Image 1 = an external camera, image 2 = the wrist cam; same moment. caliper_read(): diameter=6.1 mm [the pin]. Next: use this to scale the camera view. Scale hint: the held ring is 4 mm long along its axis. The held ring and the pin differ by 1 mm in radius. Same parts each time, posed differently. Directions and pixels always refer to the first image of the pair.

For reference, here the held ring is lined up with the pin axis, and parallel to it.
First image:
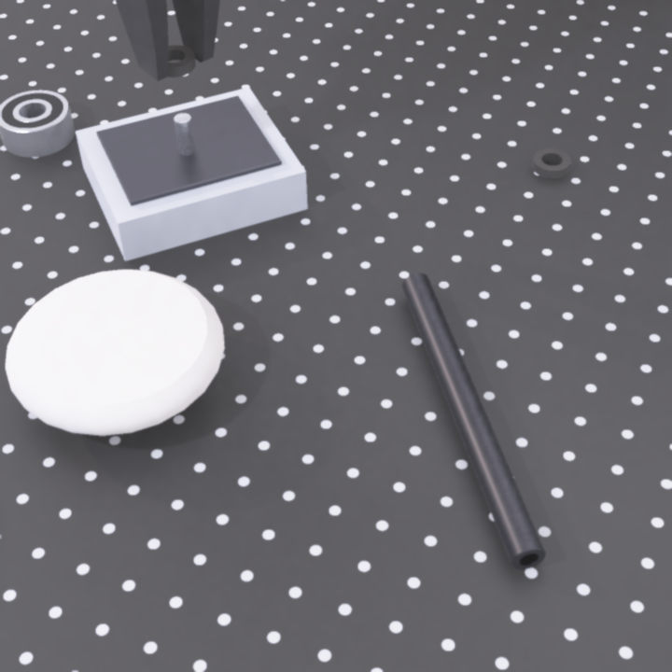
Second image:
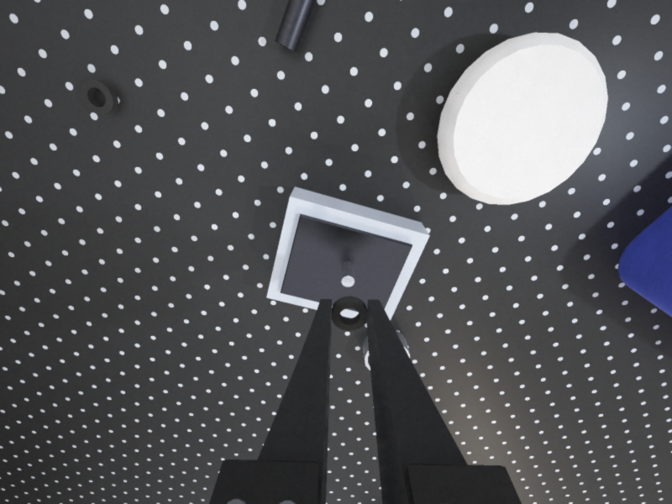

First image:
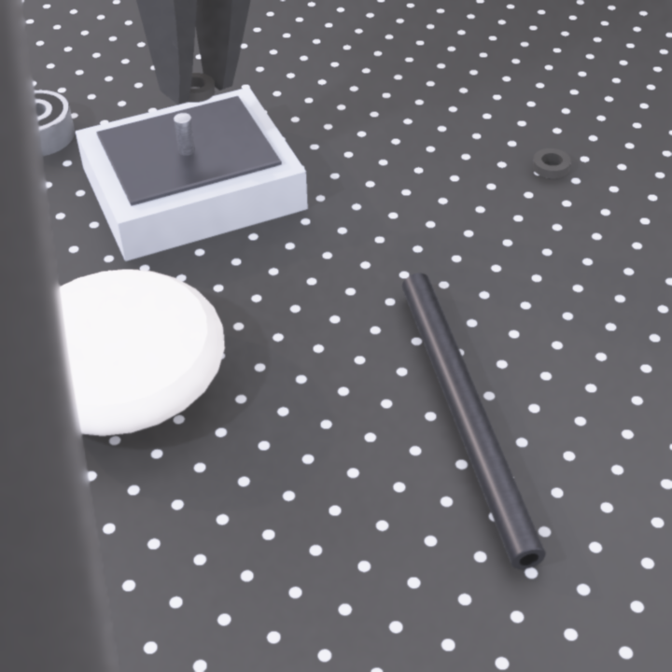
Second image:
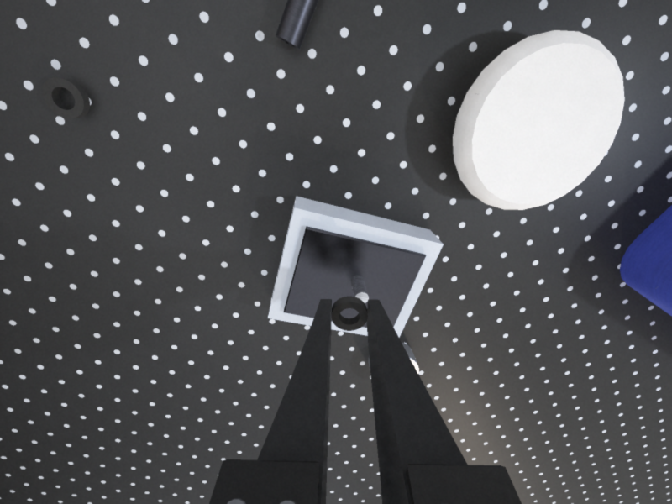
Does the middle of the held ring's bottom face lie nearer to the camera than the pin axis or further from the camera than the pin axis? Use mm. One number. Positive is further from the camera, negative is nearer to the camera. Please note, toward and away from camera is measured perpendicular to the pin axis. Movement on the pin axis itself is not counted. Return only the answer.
3
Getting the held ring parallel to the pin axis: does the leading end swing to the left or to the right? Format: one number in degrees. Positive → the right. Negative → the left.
4
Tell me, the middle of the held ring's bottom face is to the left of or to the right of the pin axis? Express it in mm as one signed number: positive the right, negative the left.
6
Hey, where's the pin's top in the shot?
(182, 118)

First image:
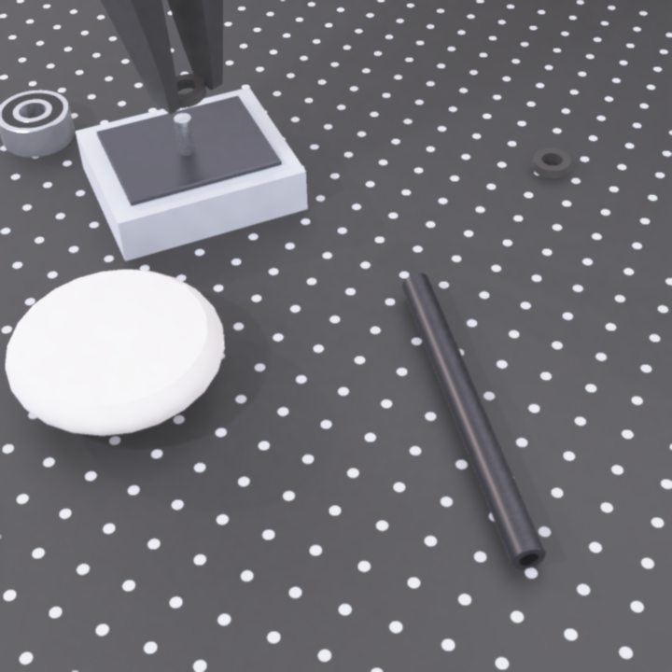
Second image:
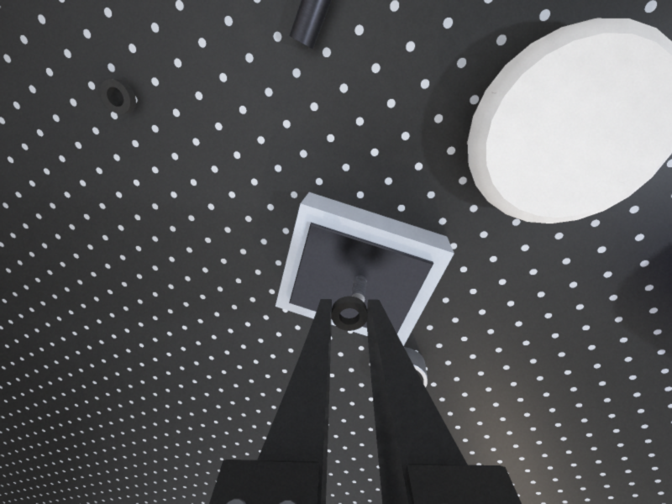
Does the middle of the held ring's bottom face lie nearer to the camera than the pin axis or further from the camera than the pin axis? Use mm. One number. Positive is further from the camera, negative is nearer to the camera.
1
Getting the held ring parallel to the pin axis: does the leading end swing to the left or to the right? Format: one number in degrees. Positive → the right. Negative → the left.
-6
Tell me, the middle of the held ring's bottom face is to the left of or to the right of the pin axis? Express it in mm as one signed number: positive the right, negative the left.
3
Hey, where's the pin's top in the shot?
(182, 118)

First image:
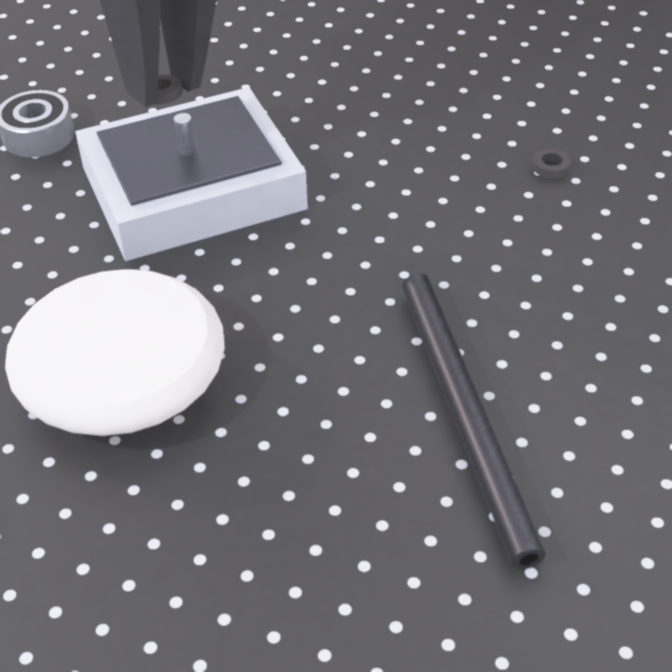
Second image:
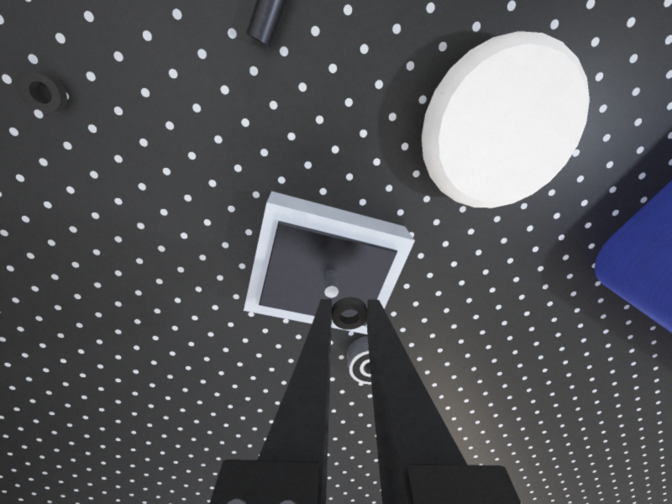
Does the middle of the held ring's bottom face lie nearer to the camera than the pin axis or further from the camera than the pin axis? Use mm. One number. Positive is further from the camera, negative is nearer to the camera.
-3
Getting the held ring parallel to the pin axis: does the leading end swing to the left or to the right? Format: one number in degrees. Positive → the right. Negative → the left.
-3
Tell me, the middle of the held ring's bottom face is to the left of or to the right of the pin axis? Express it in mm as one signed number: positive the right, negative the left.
-6
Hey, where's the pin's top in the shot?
(182, 118)

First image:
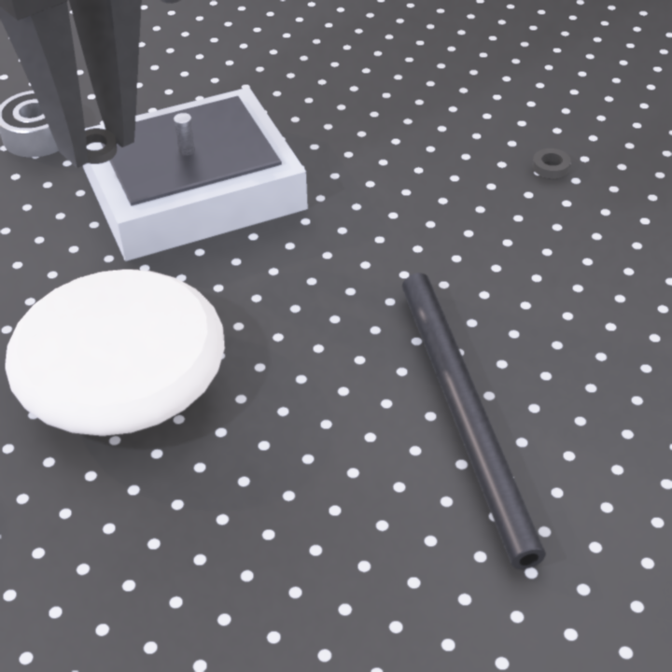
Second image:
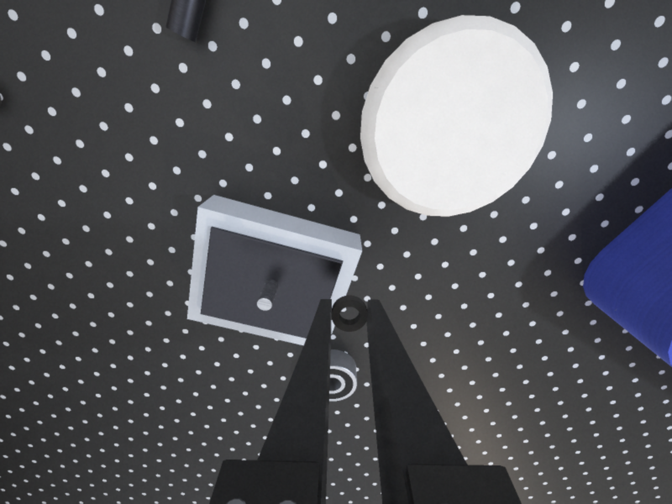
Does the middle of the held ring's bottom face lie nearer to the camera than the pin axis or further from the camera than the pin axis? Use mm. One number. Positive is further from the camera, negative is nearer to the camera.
-14
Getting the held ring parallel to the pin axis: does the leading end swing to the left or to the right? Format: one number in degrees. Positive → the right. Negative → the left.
3
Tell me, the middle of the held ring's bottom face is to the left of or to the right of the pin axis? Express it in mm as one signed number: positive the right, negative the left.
-32
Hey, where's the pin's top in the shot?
(182, 118)

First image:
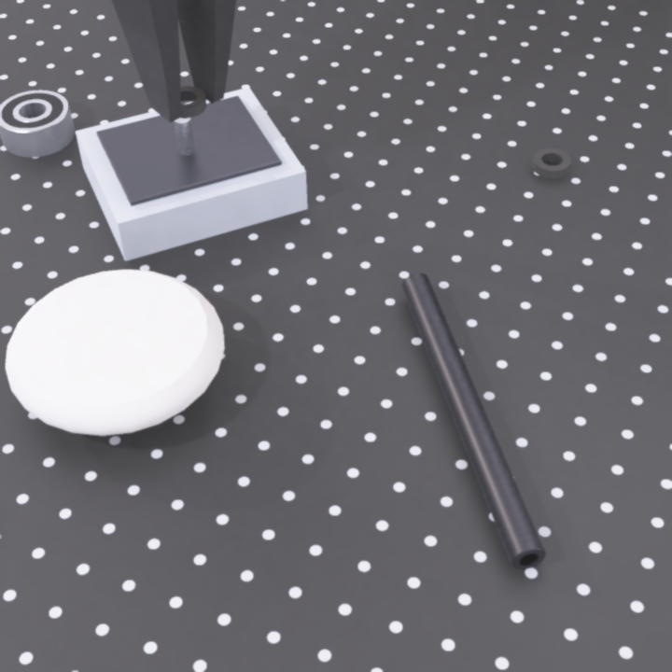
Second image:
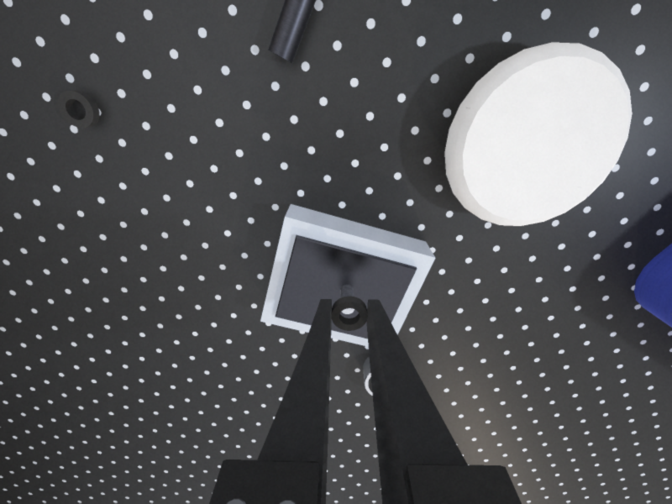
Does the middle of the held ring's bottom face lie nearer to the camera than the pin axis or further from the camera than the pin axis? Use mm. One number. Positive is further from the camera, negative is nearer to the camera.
-4
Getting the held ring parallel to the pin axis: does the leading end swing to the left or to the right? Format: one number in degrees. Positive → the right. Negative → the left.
0
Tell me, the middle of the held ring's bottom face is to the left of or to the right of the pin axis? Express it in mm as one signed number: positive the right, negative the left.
2
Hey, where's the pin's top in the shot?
(182, 118)
